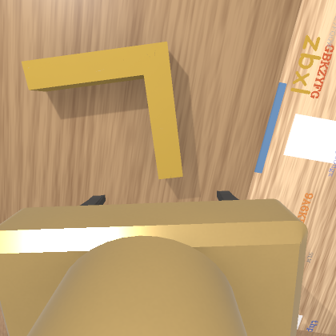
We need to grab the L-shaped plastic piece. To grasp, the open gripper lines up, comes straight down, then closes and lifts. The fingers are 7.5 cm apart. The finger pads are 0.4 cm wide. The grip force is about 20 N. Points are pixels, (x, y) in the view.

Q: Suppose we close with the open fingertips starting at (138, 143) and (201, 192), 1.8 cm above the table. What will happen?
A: It slips out as the fingers close.
